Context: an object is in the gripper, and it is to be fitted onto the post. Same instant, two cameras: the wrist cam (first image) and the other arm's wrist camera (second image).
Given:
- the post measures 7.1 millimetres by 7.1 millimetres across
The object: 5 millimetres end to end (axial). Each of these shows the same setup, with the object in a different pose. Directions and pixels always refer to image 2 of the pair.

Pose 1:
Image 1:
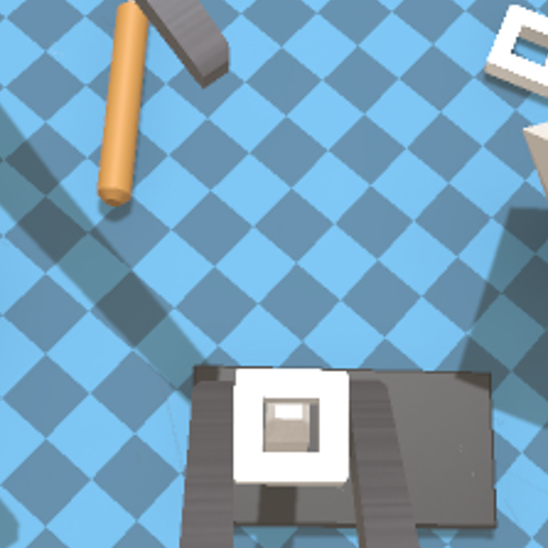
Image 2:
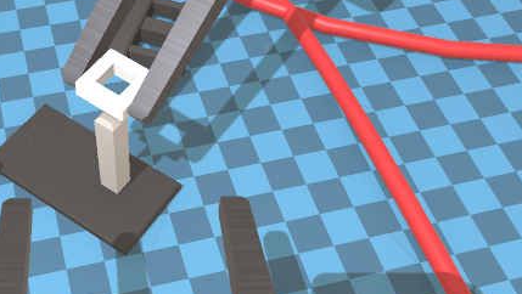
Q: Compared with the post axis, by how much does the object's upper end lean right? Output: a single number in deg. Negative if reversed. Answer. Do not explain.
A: 1
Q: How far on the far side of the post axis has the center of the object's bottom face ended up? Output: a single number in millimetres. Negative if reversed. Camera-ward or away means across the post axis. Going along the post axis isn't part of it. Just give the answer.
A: 2.7
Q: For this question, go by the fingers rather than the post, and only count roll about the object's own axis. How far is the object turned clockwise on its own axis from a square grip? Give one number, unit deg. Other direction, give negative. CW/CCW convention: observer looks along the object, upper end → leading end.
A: 2
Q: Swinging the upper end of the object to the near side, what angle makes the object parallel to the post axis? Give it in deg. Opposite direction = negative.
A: -1
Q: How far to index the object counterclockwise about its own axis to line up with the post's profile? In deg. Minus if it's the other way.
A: 0
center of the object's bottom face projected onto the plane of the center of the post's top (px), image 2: (117, 108)
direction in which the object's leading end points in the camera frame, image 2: [-0.03, 0.52, 0.85]
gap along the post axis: 8.2 mm

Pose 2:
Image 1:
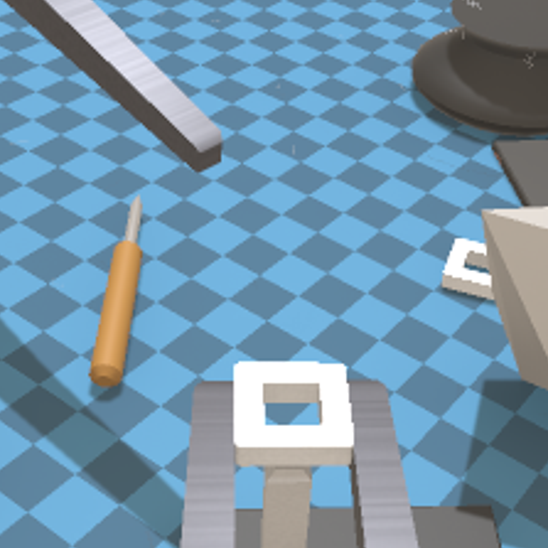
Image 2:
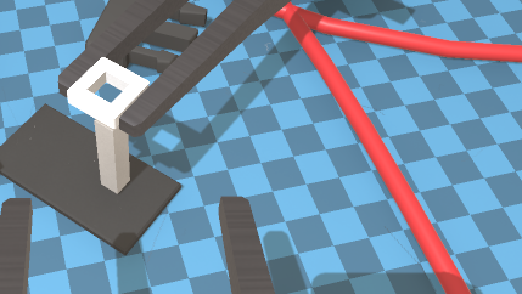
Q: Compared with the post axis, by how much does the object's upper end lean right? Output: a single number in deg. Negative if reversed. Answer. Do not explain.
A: 0
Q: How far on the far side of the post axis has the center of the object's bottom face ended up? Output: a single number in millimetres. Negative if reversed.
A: -0.1
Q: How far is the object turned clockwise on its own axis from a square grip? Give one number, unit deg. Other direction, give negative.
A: 0
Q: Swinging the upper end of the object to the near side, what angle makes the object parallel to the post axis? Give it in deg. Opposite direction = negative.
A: 0
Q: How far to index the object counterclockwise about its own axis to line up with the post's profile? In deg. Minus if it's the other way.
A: 0
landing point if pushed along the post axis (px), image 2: (110, 115)
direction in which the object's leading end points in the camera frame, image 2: [-0.01, 0.53, 0.85]
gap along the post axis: 8.1 mm

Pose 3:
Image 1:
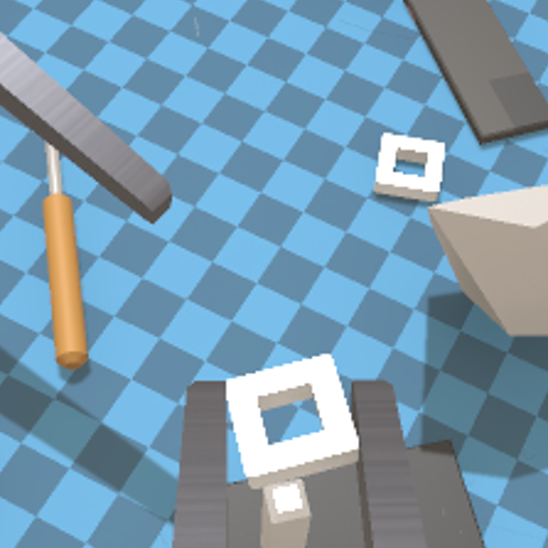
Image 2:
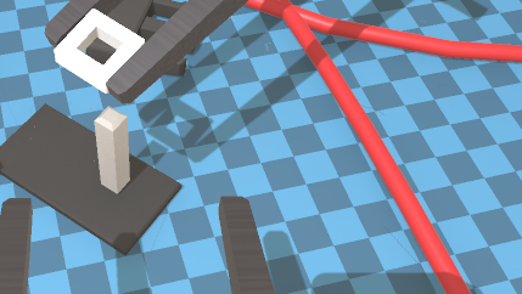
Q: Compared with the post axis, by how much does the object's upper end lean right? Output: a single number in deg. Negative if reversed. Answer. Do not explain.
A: 2
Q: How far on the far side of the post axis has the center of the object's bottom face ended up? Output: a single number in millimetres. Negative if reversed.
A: -1.3
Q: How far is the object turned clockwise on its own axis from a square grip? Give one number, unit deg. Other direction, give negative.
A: -11
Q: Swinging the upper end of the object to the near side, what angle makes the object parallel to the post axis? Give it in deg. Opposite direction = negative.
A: -10
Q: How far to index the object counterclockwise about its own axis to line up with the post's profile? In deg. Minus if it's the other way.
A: -1
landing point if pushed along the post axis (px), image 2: (105, 119)
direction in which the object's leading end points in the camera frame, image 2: [-0.05, 0.38, 0.92]
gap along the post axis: 26.2 mm

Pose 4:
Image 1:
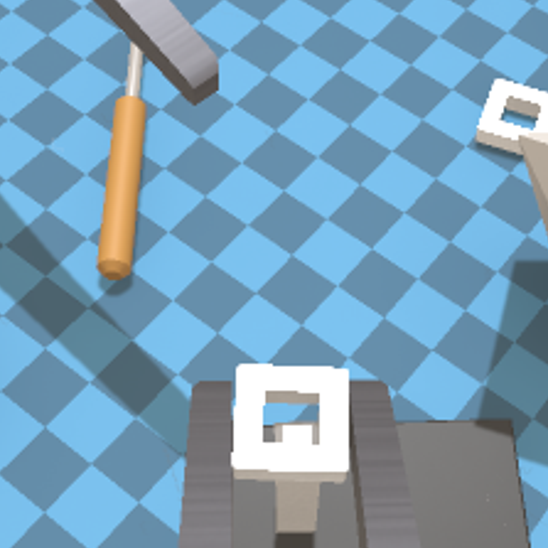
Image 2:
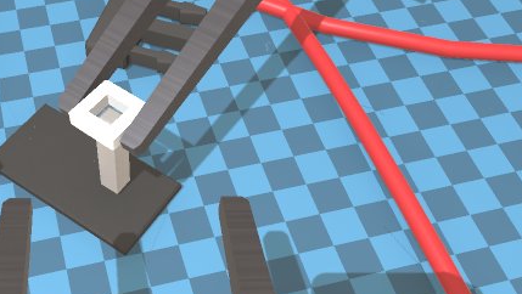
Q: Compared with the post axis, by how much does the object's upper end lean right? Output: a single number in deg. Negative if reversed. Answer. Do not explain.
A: -2
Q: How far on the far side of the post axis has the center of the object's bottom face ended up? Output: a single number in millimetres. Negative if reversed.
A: -1.9
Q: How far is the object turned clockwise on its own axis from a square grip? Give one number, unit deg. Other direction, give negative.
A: 3
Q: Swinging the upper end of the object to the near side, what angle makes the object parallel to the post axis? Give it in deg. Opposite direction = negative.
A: 1
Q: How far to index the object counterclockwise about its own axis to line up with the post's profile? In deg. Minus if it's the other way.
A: 3
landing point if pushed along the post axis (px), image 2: (110, 120)
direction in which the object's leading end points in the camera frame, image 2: [0.02, 0.55, 0.83]
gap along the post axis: 0.5 mm
